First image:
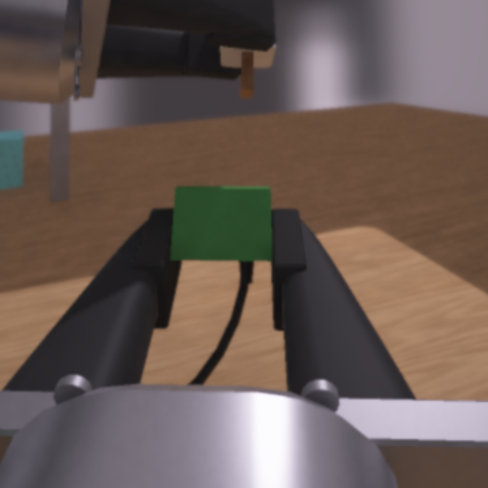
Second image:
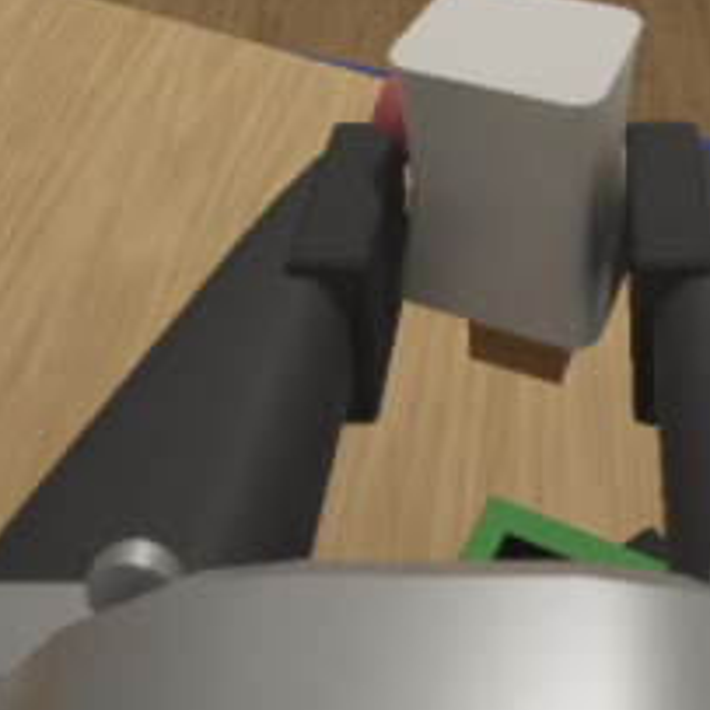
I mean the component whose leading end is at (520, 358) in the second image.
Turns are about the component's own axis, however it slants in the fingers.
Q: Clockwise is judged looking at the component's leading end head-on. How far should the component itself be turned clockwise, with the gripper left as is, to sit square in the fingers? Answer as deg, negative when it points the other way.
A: 18
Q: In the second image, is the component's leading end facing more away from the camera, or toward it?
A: away
